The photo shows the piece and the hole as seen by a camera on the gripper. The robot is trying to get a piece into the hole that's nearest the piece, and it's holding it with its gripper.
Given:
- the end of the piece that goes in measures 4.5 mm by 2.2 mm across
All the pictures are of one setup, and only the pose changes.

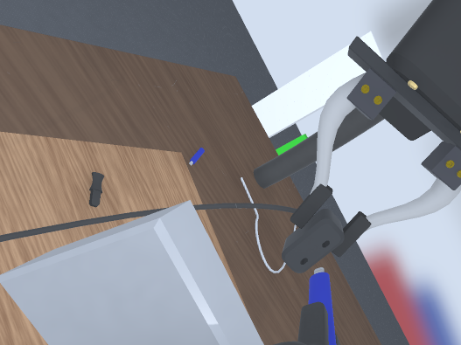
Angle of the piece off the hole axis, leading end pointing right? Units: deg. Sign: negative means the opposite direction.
-1
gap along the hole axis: 29.8 mm

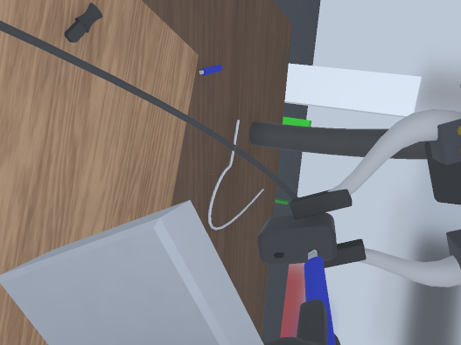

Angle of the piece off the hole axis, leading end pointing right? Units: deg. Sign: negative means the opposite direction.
-6

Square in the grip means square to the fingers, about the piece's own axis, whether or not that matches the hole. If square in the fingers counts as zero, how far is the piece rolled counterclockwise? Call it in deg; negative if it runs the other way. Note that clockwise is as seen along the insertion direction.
13

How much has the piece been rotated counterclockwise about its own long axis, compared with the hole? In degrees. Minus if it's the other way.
27
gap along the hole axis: 6.7 mm

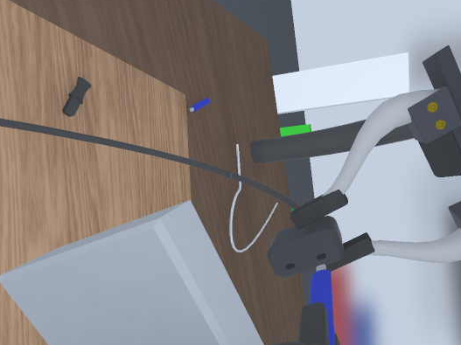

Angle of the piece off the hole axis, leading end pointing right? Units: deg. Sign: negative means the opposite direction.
0
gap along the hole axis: 10.1 mm

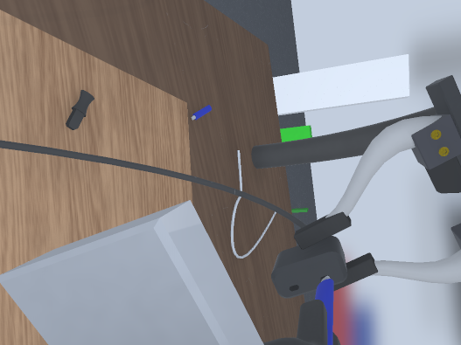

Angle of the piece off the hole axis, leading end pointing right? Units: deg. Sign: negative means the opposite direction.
3
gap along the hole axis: 8.4 mm

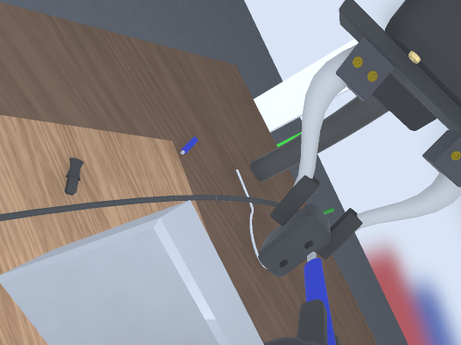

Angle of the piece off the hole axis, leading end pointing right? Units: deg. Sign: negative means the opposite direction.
-7

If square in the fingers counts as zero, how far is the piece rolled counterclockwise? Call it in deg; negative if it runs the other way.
21

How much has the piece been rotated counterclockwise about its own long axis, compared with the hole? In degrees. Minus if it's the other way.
1
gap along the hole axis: 11.5 mm

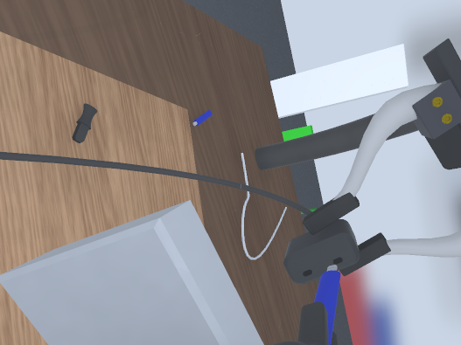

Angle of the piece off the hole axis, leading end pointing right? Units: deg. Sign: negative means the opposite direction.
8
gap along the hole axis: 9.9 mm

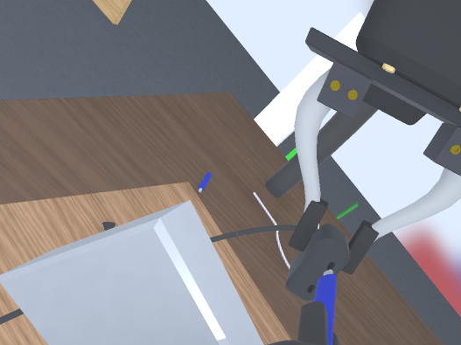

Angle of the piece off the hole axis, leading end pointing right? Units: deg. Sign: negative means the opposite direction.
4
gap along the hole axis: 10.5 mm

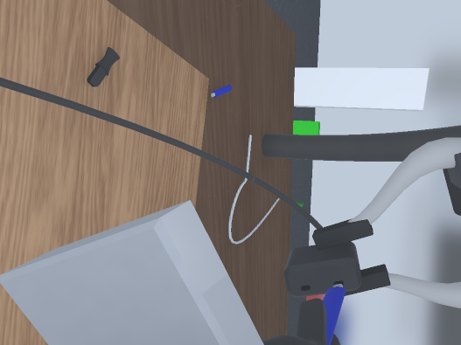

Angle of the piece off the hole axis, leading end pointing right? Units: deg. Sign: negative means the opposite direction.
9
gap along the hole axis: 6.5 mm
